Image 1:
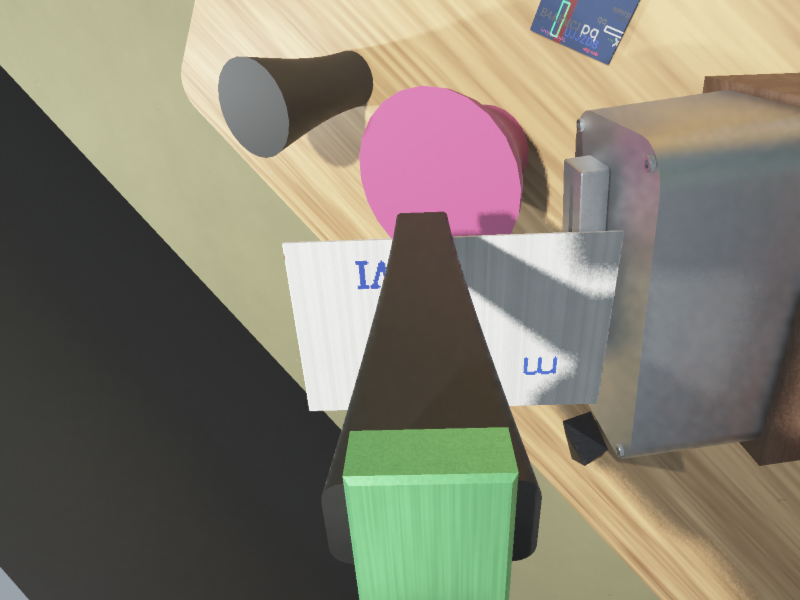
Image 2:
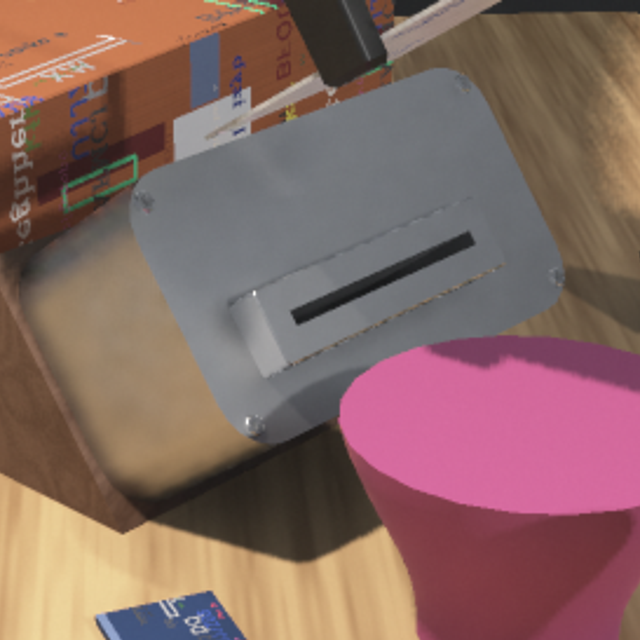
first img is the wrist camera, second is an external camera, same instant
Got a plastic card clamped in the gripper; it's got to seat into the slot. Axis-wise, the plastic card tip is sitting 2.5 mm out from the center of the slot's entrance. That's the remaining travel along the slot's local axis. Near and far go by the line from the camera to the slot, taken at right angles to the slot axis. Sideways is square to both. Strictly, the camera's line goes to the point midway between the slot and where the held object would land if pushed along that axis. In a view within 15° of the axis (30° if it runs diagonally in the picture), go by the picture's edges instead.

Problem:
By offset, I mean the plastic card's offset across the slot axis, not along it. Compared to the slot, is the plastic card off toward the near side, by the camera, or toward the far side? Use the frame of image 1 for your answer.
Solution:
Toward the near side, 34.4 mm.
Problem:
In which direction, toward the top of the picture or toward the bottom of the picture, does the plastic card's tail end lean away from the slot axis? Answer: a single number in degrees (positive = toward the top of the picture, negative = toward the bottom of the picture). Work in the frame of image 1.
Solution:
7
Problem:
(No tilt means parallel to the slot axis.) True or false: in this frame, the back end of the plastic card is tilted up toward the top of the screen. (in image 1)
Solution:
True
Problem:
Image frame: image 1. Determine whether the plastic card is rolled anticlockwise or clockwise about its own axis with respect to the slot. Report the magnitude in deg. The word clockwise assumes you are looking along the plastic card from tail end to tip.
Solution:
2° anticlockwise
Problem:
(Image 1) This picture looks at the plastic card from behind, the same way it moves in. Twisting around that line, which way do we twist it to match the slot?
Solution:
Clockwise.
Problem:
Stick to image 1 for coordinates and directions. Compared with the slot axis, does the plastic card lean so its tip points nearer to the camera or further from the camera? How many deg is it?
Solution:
2° nearer
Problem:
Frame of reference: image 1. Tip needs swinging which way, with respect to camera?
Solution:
Away from the camera.
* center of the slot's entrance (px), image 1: (569, 265)
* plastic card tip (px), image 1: (609, 324)
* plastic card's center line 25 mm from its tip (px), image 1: (517, 327)
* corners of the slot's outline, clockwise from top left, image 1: (569, 183), (573, 186), (568, 336), (565, 331)
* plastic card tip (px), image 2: (302, 96)
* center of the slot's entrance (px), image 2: (387, 276)
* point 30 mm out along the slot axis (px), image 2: (486, 221)
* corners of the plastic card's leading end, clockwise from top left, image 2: (208, 134), (388, 57), (390, 61), (210, 138)
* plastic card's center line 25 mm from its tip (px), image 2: (378, 53)
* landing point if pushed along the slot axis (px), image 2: (295, 101)
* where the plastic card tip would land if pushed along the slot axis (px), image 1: (618, 322)
